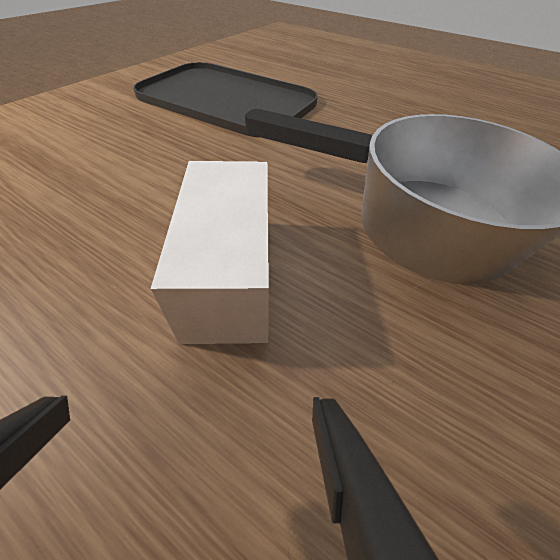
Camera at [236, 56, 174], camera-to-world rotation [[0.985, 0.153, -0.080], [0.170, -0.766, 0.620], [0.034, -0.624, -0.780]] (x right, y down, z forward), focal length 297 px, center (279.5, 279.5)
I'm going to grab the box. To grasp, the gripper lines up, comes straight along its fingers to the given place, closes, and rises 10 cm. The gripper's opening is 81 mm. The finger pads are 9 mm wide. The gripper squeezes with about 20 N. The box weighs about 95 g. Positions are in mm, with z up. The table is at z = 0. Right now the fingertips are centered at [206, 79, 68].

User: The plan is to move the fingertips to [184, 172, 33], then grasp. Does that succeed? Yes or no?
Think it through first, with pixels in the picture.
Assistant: Open fingertips: [157, 264] and [287, 267]
Their height above the table: 33 mm
Way in: clear.
The fingers overlap it by 45 mm from their tips.
Width at the pads: 56 mm
Once gripped, the pads press on it head-on.
Weight: about 95 g
Center of mass: [226, 246]
The pads can hold that.
Answer: Yes
